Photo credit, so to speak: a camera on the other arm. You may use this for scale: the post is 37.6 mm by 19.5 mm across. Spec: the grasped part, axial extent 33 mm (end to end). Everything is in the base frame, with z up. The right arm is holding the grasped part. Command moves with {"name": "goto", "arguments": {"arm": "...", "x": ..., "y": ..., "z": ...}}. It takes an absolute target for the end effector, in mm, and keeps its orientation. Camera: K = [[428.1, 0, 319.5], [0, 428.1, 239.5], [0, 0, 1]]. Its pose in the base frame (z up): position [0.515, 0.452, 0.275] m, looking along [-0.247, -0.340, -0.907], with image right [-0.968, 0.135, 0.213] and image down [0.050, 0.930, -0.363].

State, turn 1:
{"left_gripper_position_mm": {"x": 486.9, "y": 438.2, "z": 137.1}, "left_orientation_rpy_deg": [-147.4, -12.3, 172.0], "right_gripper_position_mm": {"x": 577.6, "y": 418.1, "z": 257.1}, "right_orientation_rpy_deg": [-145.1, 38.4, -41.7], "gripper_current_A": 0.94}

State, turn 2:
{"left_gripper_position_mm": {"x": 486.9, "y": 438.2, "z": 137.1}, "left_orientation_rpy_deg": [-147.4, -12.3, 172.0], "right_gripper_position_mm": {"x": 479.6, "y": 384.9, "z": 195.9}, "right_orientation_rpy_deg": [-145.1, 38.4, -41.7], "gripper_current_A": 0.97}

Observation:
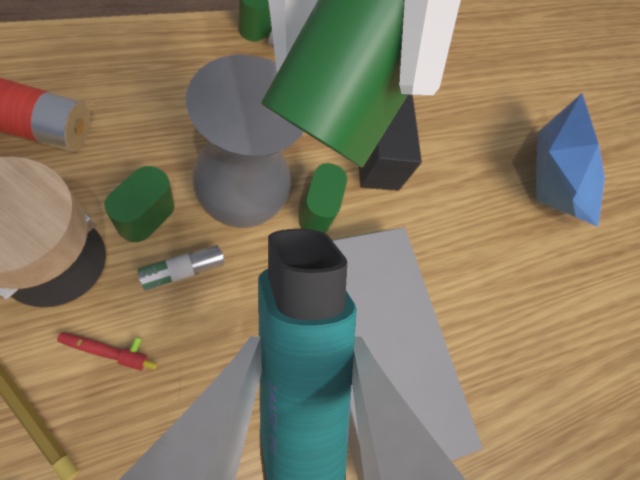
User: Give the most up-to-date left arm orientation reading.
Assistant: [-147.4, -12.3, 172.0]
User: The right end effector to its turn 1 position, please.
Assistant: {"name": "goto", "arguments": {"arm": "right", "x": 577.6, "y": 418.1, "z": 257.1}}
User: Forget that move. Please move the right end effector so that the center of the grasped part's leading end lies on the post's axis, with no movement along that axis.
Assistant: {"name": "goto", "arguments": {"arm": "right", "x": 480.0, "y": 379.7, "z": 189.7}}
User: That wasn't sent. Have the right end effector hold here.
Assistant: {"name": "goto", "arguments": {"arm": "right", "x": 479.6, "y": 384.9, "z": 195.9}}
